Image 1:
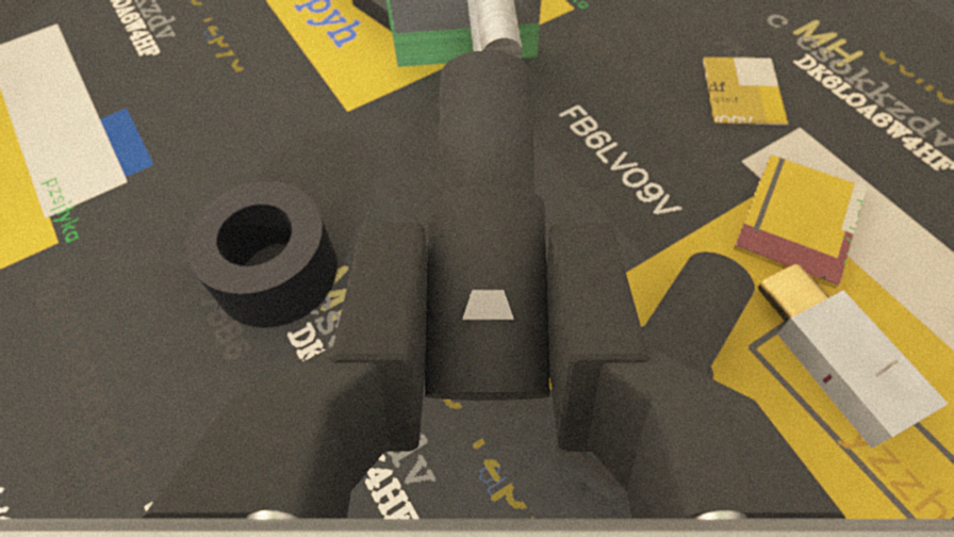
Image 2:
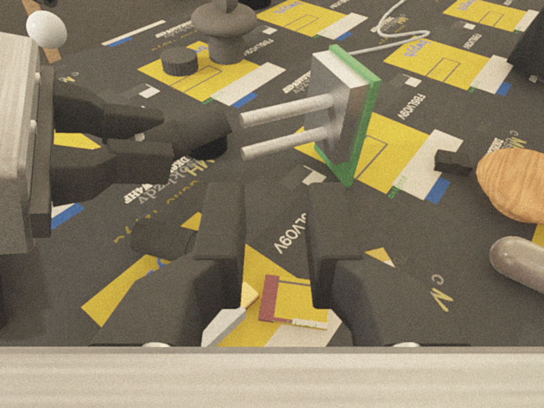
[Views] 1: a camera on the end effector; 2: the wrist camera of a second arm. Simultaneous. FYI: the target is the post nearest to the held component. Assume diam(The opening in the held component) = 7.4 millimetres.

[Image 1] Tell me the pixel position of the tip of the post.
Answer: (502, 54)

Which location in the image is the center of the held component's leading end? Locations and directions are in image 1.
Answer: (486, 76)

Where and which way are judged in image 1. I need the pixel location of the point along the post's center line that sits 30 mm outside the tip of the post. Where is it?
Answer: (521, 189)

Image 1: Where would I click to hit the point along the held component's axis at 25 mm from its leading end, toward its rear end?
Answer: (486, 216)

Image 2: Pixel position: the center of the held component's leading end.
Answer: (226, 117)

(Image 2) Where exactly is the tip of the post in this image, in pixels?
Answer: (241, 120)

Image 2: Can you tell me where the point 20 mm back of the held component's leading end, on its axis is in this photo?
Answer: (188, 133)

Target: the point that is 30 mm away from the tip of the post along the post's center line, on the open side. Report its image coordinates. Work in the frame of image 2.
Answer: (182, 135)

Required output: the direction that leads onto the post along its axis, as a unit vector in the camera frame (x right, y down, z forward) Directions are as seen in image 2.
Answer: [0.91, -0.29, 0.30]

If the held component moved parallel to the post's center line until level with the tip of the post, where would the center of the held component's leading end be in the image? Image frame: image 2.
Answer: (239, 114)

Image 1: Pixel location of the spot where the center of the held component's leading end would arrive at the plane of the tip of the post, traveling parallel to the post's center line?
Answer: (482, 48)

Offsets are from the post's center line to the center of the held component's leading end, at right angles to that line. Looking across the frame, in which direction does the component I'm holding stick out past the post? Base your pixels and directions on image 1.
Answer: To the left.

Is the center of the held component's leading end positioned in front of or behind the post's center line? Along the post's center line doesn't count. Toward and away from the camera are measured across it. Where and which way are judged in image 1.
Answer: in front

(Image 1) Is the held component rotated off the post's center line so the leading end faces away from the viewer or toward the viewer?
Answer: toward

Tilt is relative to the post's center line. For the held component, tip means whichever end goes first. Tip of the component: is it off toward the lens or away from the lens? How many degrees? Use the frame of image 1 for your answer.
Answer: Toward the lens, 16°

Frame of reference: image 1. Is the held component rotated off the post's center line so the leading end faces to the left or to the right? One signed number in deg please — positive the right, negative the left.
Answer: +6

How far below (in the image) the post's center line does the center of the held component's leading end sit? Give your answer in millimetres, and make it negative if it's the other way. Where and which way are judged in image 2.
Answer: -3.3
